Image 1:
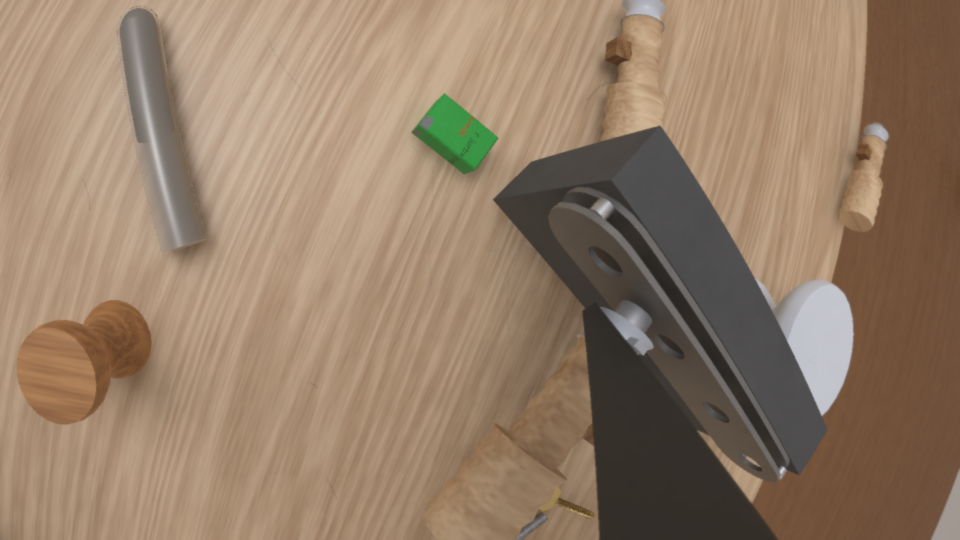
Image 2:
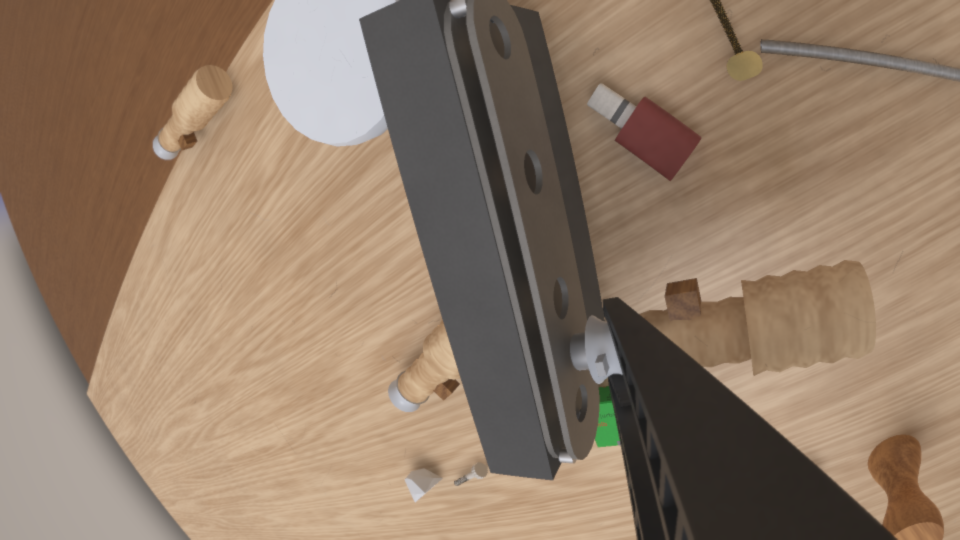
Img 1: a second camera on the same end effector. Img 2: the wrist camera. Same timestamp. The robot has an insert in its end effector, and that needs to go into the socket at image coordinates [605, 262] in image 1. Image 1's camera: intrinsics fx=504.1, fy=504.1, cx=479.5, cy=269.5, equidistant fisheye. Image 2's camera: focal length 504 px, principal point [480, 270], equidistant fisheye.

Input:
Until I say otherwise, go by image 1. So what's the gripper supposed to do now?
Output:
Tilt the insert's back end 4° left and 5° to the near side, pivoting on its tip. Move the insert 16.0 mm left and 9.8 mm to the near side. Then slide it straight in.
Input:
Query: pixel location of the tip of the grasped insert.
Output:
[637, 311]
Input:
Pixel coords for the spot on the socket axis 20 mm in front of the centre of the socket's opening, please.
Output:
[559, 314]
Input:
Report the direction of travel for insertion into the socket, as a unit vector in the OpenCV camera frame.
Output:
[0.68, -0.70, 0.20]
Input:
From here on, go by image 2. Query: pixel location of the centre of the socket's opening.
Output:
[581, 403]
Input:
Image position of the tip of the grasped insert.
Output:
[576, 352]
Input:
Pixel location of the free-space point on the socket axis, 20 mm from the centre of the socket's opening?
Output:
[644, 404]
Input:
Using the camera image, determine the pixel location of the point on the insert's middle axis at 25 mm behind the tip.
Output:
[658, 341]
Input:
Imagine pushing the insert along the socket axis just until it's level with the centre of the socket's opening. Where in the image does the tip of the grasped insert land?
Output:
[572, 352]
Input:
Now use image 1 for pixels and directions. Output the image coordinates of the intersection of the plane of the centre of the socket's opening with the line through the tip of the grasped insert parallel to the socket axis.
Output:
[639, 307]
